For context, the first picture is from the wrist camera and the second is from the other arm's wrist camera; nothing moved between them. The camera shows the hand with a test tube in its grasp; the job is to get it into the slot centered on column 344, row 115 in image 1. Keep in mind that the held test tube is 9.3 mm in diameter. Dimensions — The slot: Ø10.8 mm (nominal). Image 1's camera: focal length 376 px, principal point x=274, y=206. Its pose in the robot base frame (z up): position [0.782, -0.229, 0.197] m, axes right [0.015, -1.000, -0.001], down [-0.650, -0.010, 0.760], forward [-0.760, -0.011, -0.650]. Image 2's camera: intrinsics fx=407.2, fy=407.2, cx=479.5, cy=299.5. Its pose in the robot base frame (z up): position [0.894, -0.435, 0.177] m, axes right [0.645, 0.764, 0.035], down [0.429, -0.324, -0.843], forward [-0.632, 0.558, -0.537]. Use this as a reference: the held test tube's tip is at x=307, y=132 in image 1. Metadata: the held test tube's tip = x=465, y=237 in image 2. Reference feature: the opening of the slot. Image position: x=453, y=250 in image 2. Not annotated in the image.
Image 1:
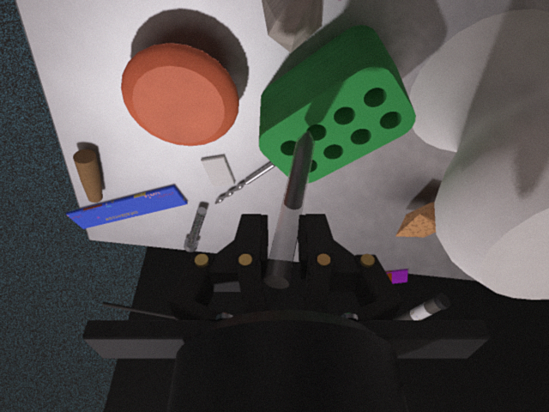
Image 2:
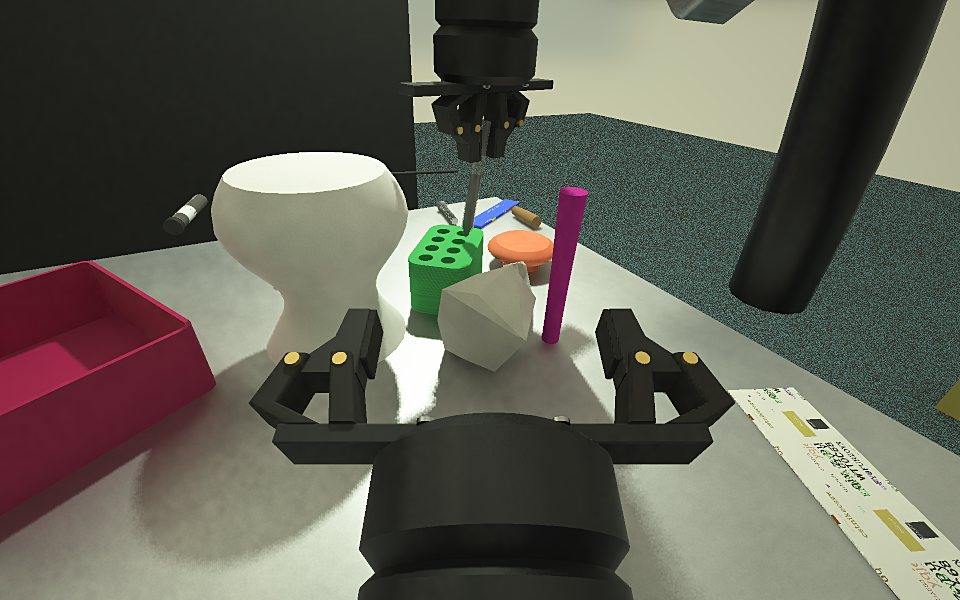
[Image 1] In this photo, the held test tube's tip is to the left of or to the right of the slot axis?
Left

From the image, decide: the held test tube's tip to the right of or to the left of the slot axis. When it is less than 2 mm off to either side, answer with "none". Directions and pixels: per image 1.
Left
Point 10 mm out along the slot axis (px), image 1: x=346, y=128
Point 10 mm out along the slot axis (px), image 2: x=453, y=238
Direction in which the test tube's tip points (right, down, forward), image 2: [-0.17, 0.89, 0.42]
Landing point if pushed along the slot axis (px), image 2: x=465, y=241

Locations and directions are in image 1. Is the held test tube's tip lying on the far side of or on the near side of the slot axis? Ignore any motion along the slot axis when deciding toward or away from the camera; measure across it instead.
Far side

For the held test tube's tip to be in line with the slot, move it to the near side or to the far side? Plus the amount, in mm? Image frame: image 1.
Near side, 3.4 mm

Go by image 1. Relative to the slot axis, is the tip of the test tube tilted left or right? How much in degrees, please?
Right, 11 degrees

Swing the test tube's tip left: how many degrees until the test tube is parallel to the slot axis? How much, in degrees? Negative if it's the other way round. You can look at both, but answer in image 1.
11
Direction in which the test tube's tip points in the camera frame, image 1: [0.19, -0.75, 0.63]
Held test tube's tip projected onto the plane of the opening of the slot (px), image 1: x=307, y=127
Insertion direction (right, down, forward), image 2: [-0.03, 0.84, 0.54]
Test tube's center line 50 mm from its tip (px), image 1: x=292, y=207
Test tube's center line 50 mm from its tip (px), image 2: x=476, y=172

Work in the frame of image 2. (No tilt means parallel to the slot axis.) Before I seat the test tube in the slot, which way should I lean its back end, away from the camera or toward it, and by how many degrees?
Toward the camera, by 7 degrees.
